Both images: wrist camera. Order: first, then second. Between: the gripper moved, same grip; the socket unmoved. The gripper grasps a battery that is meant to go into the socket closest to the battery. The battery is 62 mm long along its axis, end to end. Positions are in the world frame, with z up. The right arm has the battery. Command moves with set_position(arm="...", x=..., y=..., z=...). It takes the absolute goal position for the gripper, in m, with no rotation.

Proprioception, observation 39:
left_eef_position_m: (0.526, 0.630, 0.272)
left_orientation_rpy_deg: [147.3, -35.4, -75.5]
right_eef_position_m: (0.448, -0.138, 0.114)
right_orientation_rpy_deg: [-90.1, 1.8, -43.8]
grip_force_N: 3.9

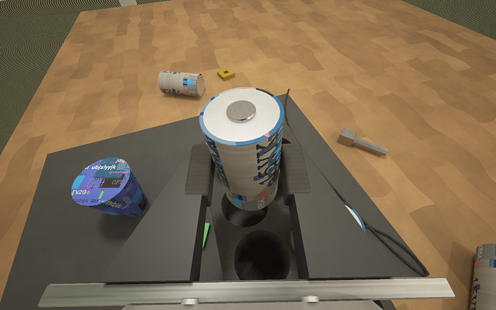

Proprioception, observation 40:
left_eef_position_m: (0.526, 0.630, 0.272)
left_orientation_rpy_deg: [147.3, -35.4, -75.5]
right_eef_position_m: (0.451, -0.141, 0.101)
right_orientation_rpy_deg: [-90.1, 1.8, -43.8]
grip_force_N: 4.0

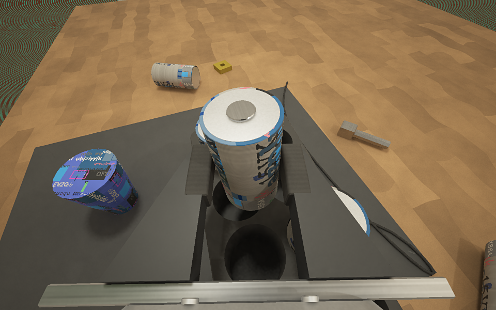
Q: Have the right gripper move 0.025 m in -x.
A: set_position(arm="right", x=0.426, y=-0.141, z=0.101)
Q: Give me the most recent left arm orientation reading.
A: [147.3, -35.4, -75.5]
